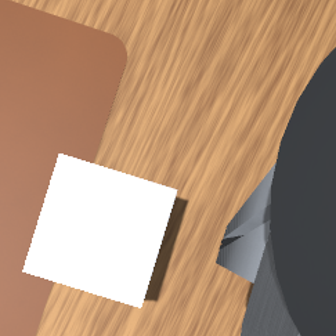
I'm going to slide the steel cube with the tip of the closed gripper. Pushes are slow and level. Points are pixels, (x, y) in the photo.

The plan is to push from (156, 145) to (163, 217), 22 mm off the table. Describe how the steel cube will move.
It slides, and turns clockwise by about 25° (seen from above).
